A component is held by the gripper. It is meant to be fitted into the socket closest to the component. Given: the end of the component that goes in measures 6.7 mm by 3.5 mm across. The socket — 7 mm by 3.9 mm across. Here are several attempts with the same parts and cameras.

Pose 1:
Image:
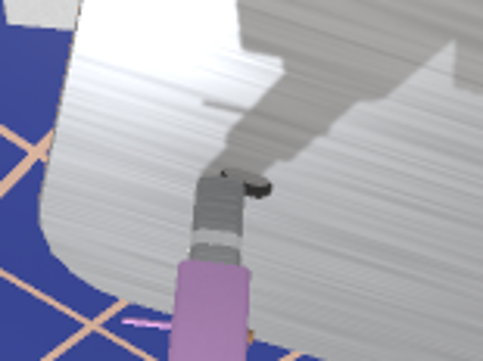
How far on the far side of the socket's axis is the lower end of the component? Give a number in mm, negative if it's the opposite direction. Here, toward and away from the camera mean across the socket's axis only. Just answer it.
0.9
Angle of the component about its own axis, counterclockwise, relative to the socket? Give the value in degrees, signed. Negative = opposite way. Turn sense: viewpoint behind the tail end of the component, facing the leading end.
9
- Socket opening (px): (245, 183)
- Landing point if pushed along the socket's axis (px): (221, 183)

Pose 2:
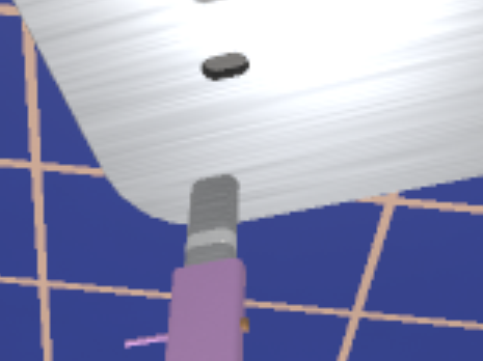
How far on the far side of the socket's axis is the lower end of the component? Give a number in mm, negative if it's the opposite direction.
0.1
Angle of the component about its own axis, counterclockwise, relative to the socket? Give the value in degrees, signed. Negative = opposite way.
0
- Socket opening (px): (225, 66)
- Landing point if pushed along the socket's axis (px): (224, 67)

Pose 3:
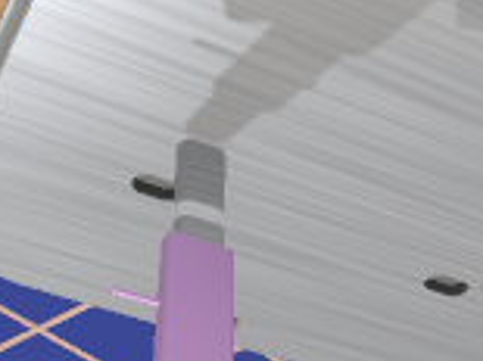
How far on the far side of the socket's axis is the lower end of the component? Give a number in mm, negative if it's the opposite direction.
-11.4
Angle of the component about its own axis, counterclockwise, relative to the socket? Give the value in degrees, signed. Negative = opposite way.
1
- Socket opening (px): (157, 188)
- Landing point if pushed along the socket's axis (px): (201, 135)

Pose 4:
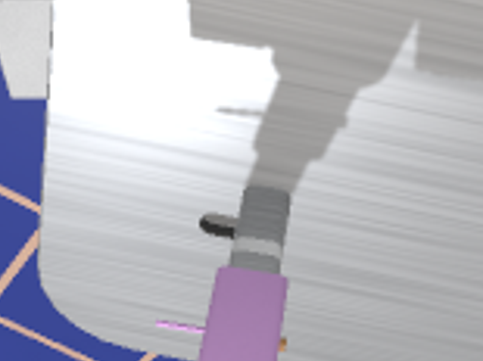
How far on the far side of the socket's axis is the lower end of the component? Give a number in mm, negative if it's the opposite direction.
-7.9
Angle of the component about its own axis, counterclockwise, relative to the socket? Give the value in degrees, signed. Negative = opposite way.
6
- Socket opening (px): (225, 226)
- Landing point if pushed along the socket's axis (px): (267, 191)

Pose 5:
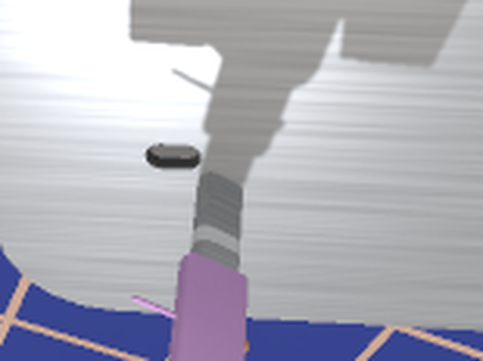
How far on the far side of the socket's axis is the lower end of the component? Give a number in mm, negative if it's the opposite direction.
3.4
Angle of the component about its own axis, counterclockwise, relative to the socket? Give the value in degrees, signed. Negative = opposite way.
-30
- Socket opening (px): (173, 157)
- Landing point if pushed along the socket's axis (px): (220, 180)

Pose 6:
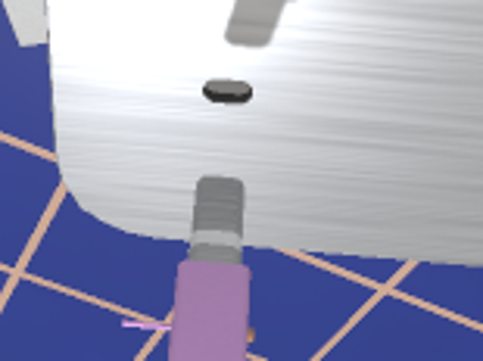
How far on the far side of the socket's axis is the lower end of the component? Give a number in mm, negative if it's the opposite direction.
0.0
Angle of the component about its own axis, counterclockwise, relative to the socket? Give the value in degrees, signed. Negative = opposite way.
0
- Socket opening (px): (227, 91)
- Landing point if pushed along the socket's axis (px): (227, 91)

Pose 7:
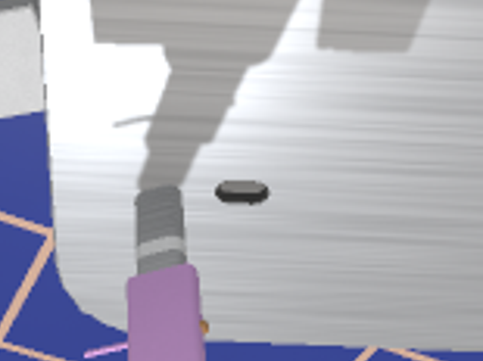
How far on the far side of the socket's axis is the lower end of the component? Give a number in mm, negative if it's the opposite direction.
-0.8
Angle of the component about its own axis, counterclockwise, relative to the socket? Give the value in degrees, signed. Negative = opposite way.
20
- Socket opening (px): (242, 192)
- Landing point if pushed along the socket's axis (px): (158, 187)
